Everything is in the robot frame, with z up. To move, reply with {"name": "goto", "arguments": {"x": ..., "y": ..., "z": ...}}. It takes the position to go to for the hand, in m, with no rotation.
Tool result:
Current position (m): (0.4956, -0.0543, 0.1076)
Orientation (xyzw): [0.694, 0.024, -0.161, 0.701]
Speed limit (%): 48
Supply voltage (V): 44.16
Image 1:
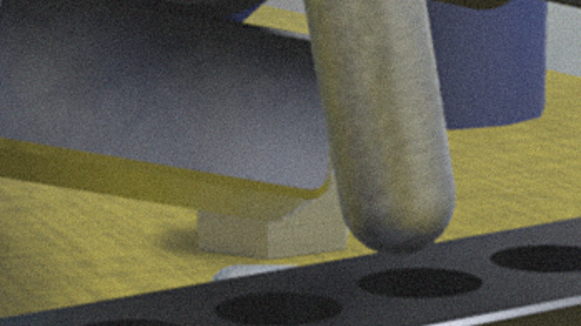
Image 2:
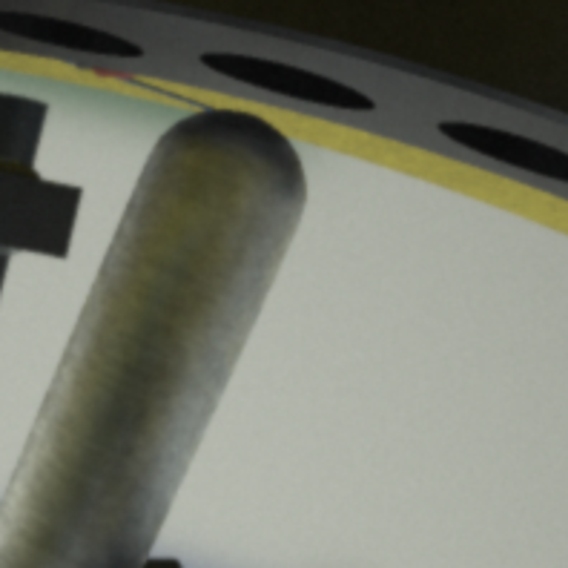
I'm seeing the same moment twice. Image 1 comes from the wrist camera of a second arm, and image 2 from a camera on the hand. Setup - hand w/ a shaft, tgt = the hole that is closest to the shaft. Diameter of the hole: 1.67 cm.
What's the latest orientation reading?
[0.694, 0.024, -0.161, 0.701]
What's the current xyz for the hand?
(0.4956, -0.0543, 0.1076)
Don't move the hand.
{"name": "goto", "arguments": {"x": 0.4956, "y": -0.0543, "z": 0.1076}}
